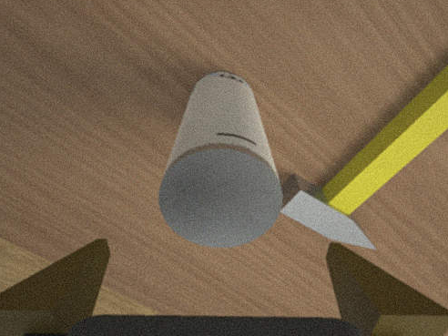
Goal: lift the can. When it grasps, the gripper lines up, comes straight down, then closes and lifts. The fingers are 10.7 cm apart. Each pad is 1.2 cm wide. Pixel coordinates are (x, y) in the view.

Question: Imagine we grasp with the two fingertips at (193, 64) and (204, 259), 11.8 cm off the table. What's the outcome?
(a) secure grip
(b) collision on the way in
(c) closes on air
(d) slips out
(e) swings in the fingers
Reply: a
